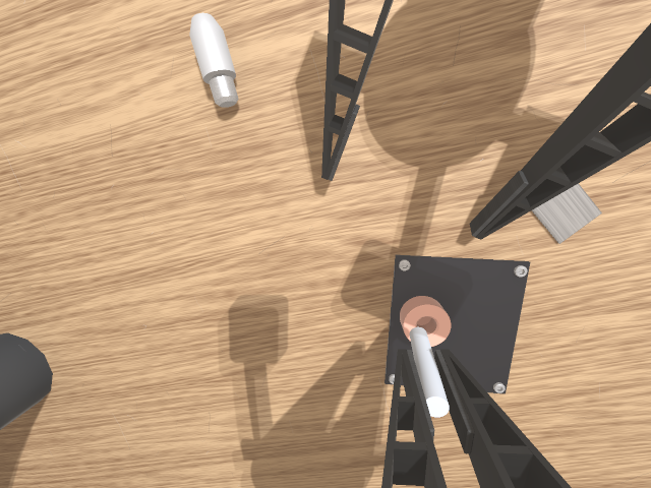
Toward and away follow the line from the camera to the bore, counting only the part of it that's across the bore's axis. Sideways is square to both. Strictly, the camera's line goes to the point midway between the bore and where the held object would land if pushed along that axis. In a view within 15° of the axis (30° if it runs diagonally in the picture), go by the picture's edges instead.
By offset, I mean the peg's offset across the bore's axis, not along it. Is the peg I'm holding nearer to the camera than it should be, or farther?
It's nearer than it should be.

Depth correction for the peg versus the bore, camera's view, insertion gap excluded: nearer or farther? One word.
farther

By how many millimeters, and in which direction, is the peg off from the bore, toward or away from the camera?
7.7 mm toward the camera

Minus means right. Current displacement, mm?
6.4 mm

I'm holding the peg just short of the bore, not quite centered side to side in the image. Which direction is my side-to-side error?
Leftward.

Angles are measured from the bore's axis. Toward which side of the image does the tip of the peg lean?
Right

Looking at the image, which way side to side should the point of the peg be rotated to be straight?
Left

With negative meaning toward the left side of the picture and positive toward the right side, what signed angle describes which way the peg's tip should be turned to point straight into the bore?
-6°
